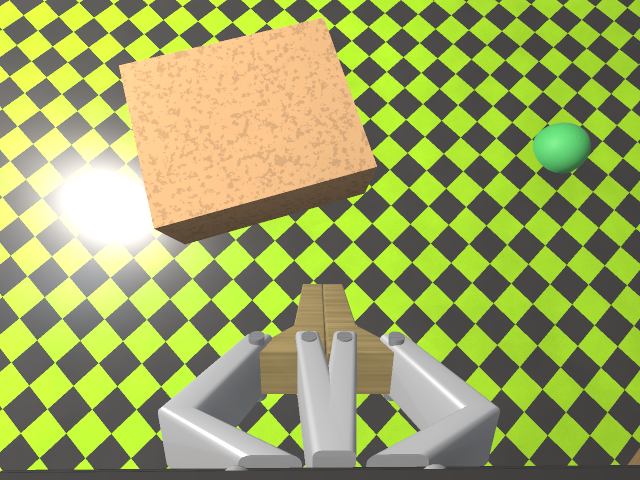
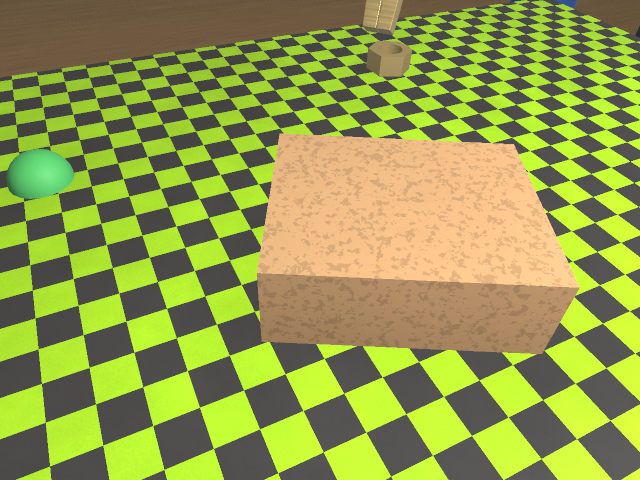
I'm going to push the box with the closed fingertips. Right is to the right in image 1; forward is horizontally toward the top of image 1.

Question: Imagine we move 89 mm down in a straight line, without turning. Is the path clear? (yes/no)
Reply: no
